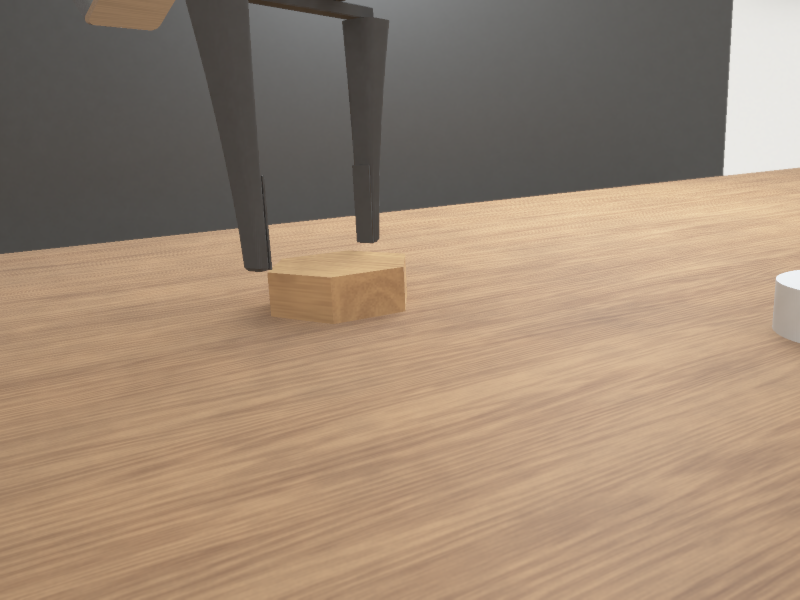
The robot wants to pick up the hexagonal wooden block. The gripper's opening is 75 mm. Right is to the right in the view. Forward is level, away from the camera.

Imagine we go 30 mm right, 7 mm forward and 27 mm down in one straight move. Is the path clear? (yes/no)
no
